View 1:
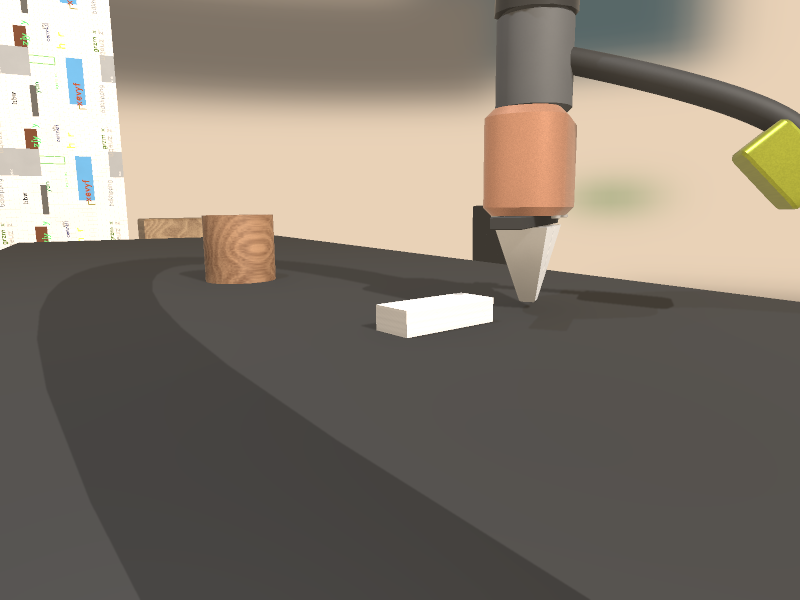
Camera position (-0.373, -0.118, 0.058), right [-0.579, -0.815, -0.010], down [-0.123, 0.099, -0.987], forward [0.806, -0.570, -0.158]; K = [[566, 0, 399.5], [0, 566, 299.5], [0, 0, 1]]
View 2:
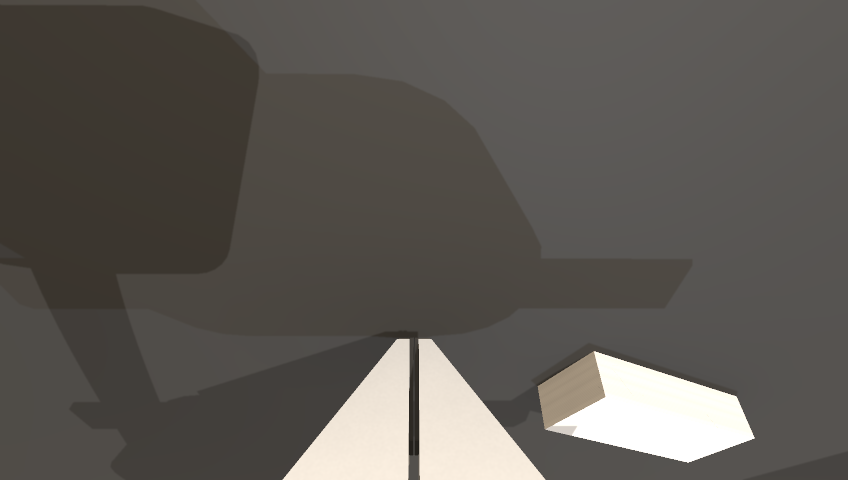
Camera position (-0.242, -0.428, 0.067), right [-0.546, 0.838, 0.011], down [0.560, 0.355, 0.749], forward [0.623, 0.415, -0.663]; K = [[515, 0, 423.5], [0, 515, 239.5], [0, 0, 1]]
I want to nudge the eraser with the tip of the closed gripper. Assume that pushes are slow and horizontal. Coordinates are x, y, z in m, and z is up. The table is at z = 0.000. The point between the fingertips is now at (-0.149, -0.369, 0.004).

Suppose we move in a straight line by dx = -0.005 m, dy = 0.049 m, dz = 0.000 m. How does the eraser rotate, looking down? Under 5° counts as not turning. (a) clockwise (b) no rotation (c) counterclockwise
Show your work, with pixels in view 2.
The push goes from (414, 346) to (573, 386).
In view 2, it goes mostly right.
The center of mass is at (645, 412). Projected to the push's height, it's at (643, 404).
The push's line passes through the center of mass.
Pushing right, through the center of mass, slides it with almost no turn.
Answer: b
